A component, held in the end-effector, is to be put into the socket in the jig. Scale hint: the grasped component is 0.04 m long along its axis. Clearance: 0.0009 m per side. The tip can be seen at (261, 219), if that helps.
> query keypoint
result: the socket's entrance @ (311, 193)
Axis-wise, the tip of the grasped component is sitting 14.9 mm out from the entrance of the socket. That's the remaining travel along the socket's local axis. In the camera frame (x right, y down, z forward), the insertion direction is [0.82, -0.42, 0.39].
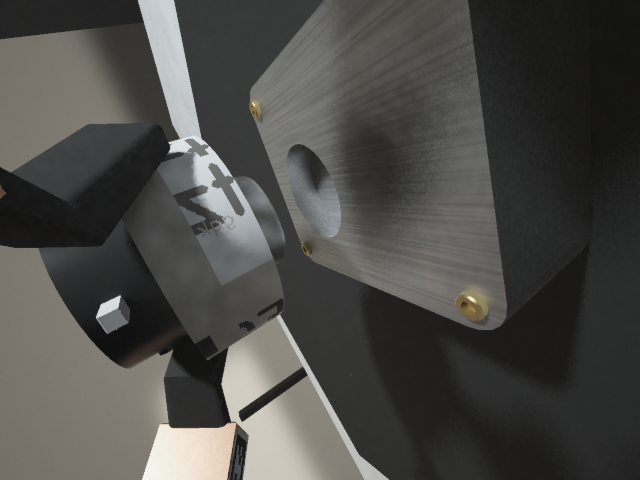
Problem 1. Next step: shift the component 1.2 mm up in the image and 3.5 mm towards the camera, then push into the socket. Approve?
No. Tilt the component's rear end 3.0 degrees away from the camera, pivoting on its tip. Then make that move, and guide it straight in.
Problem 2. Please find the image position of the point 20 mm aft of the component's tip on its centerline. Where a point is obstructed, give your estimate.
(188, 252)
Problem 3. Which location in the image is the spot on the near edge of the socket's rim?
(333, 183)
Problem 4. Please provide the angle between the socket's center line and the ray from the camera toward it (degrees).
64.8
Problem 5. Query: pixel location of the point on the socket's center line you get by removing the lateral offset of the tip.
(263, 213)
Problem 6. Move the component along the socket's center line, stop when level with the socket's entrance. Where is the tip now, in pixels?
(308, 199)
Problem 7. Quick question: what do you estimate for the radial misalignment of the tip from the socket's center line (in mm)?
3.7
